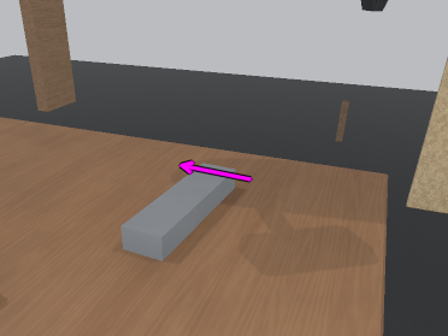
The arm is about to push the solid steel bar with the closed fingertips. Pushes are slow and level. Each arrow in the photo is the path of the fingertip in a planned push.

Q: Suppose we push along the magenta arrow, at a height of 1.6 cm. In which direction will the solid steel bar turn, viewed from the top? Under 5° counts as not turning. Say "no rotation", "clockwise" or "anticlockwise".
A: anticlockwise
